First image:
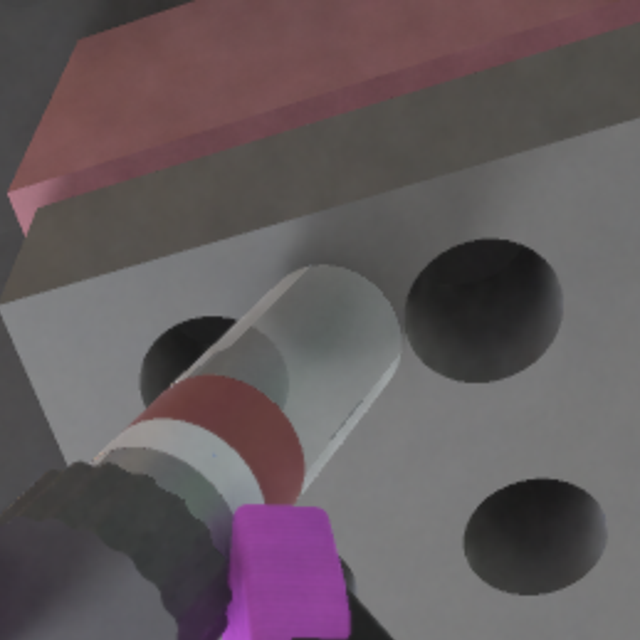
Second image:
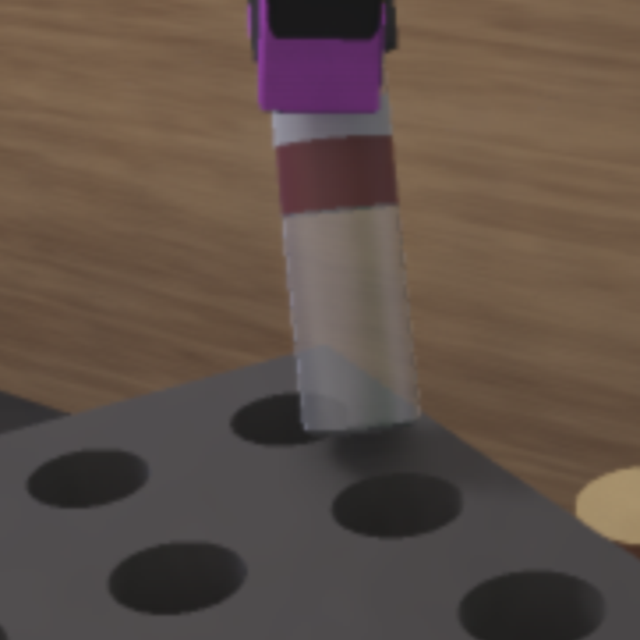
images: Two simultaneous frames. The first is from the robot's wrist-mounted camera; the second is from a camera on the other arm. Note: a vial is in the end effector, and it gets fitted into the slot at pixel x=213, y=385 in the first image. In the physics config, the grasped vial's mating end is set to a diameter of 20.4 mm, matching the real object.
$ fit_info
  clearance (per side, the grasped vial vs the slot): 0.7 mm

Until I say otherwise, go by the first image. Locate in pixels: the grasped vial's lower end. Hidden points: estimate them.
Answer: (332, 333)
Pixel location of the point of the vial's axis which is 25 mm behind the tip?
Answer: (264, 409)
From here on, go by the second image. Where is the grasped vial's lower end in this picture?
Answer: (363, 428)
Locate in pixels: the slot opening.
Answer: (289, 418)
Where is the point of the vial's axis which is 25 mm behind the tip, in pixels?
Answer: (347, 283)
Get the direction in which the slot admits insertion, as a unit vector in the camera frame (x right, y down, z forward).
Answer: [0.02, 0.95, 0.32]
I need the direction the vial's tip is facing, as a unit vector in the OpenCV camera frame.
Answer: [0.10, 0.99, -0.03]
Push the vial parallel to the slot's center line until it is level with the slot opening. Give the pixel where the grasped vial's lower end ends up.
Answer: (364, 450)
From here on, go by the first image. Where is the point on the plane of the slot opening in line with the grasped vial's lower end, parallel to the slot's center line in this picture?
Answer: (332, 319)
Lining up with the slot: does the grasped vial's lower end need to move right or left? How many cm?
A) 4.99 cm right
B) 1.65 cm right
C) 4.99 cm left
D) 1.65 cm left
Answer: D
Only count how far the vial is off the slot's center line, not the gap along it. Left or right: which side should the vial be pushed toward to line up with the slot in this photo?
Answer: left
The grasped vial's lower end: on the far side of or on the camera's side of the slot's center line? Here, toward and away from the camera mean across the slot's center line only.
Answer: Camera's side
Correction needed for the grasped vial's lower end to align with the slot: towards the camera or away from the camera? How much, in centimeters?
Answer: 1.10 cm away
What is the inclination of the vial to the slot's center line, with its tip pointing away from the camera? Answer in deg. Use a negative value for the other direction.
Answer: 1.4
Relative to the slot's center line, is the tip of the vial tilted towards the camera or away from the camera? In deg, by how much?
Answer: 1.4° away
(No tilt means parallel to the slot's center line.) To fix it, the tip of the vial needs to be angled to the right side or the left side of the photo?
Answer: It needs to be angled to the left side.
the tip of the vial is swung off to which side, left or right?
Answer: right
